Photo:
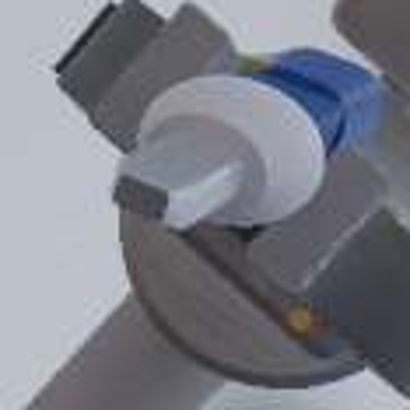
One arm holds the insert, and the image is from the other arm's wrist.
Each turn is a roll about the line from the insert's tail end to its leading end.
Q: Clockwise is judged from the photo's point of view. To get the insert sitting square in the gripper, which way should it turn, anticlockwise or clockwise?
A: Clockwise
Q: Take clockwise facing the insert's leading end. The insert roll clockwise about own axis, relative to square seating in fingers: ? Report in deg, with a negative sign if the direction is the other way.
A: -20
